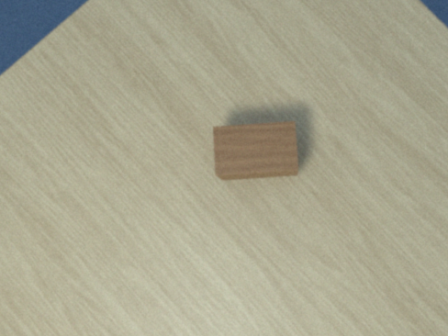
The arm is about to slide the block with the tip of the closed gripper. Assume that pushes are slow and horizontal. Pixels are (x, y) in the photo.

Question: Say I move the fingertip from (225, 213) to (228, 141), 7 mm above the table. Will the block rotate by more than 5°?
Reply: Yes

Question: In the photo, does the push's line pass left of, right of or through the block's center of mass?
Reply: Left of it

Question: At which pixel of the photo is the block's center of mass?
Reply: (257, 152)

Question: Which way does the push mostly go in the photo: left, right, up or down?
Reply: up
